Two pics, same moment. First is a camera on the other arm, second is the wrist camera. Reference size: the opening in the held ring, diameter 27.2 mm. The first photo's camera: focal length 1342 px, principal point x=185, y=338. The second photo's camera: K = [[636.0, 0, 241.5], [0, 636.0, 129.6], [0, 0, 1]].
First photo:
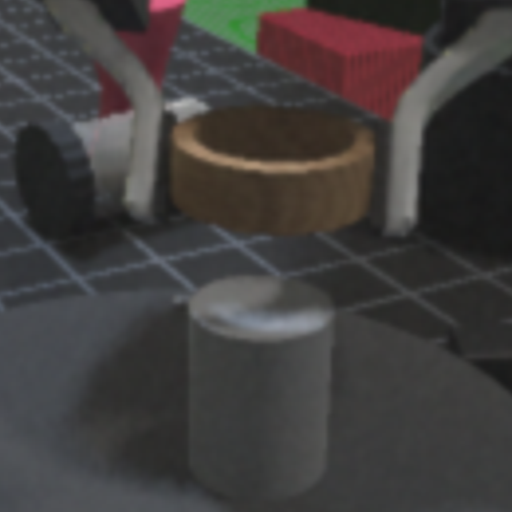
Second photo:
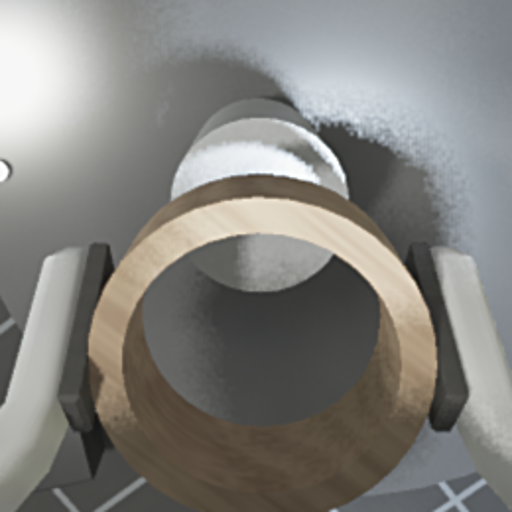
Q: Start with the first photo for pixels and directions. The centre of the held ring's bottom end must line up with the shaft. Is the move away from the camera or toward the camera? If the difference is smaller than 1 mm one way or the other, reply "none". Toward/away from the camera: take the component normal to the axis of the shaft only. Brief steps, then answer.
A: The first photo: leading end at x=270, y=197, shaft at x=261, y=306
The second photo: leading end at x=260, y=317, shaft at x=259, y=206
Let g be the gap along the axis, d the offset away from the first photo's camera, and s the offset to the right in the first photo
s ≈ 1.0 mm
In the first photo it looks 18.5 mm out along the axis: 0.89 g + 0.45 d = 18.5
In the second photo it looks 12.5 mm out along the axis: 0.25 g + 0.97 d + 0.07 s = 12.5
Solving: g = 16.5 mm, d = 8.6 mm
Answer: Toward
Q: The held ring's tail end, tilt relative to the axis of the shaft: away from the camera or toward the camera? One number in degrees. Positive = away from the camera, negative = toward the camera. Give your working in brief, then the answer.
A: If it were straight, the held ring would be seen about 68° from end-on
It's seen about 69° from end-on
Its tail end leans 69 - 68 = 1° away from the camera, so its leading end points toward the camera
Answer: 1
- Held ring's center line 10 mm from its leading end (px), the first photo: x=273, y=141
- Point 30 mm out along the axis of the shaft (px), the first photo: x=266, y=138
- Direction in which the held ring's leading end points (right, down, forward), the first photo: [-0.02, 0.89, 0.46]
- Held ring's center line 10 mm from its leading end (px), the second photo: x=260, y=362
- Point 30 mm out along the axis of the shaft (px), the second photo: x=263, y=289
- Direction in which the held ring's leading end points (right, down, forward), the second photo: [0.03, -0.15, 0.99]
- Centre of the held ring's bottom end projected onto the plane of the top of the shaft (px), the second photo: x=259, y=267
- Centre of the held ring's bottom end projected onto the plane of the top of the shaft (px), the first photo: x=268, y=284
